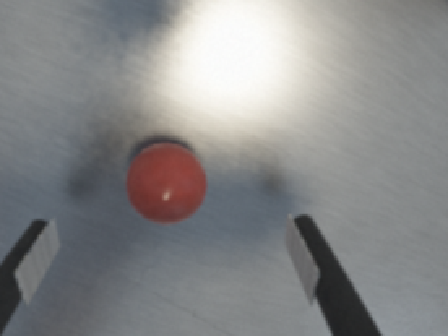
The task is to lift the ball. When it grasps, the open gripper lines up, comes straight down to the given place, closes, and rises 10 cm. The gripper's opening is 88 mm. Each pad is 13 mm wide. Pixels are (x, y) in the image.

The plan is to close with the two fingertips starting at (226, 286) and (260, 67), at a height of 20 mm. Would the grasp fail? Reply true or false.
true
